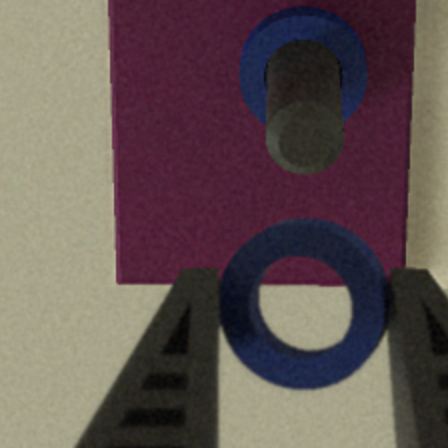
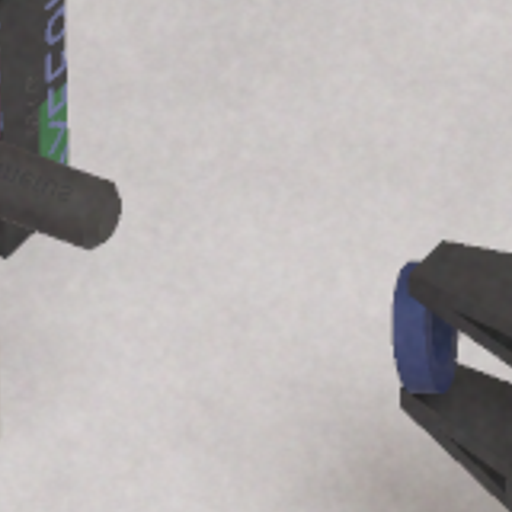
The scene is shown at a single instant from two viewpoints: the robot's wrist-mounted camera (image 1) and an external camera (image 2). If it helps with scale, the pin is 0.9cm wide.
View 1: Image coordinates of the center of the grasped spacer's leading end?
(309, 299)

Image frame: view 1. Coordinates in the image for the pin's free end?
(305, 143)

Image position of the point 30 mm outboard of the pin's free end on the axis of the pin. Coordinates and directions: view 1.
(308, 252)

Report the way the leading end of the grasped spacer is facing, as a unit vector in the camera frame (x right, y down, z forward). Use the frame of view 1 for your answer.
[0.25, -0.17, 0.95]

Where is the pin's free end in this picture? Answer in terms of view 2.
(110, 219)

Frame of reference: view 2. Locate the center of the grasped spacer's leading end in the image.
(408, 327)

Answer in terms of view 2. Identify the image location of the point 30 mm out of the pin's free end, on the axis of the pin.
(329, 298)

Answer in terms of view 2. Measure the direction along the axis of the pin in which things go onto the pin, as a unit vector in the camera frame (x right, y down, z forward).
[-0.90, -0.33, 0.28]

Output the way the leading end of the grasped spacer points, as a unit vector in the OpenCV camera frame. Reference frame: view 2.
[-0.97, 0.02, 0.26]

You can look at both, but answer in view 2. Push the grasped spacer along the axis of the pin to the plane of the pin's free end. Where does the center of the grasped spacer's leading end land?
(110, 219)

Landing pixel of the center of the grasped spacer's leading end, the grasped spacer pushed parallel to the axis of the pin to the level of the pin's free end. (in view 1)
(305, 143)
